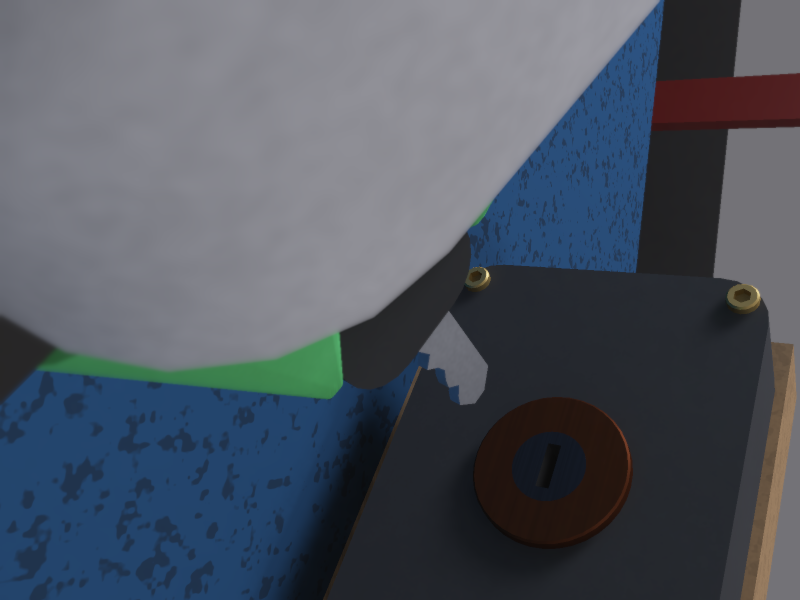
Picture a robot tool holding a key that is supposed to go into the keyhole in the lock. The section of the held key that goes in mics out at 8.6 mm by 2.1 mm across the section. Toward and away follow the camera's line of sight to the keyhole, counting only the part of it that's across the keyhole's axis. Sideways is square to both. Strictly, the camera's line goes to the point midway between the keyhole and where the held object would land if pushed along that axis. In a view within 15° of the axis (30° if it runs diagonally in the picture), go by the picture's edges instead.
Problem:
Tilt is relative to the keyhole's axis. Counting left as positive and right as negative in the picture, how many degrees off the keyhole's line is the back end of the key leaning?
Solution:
4°
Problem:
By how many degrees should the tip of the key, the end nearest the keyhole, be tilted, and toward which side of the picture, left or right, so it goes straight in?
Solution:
4° to the left
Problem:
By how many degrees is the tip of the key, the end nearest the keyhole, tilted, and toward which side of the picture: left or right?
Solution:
4° to the right
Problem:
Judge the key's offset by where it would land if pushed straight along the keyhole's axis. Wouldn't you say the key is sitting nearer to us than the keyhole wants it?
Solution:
Yes
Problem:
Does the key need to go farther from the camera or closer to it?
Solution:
Farther from the camera, by 3.2 mm.
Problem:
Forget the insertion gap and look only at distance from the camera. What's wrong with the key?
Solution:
Too close to the camera.
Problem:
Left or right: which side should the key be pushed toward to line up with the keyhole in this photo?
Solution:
right
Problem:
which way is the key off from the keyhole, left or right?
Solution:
left
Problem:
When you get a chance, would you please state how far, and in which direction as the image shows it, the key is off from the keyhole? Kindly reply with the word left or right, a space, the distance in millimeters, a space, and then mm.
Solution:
left 4.8 mm
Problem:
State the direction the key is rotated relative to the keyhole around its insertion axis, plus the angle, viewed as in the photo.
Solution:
clockwise, 18°
